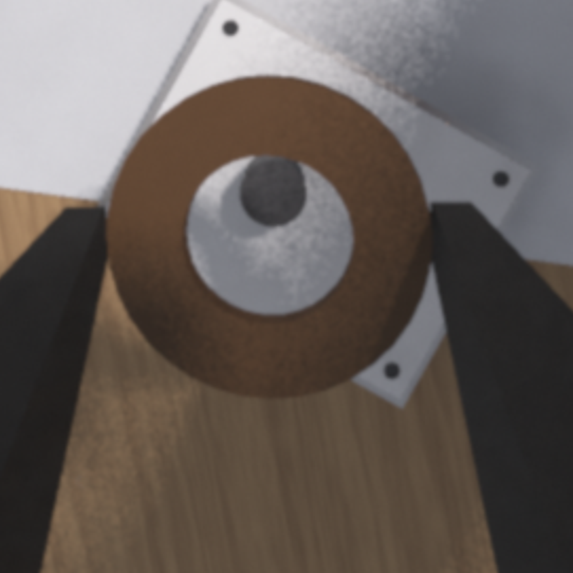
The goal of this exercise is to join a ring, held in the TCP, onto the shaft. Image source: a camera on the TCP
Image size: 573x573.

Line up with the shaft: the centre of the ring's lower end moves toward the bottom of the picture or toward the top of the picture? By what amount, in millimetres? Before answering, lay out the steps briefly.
Leading end at (269, 233), shaft at (273, 193)
Gap along the axis ≈ 90.6 mm
Pushed straight on, it lands at (273, 168)
Its miss has a component of 24.9 px toward the top of the picture
Scale that way ≈ 4.41 px/mm
Offset = 24.9 / 4.41 = 5.6 mm
=> 5.6 mm down
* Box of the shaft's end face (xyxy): [239, 160, 306, 226]
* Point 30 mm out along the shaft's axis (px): (272, 212)
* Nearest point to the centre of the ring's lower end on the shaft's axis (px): (269, 272)
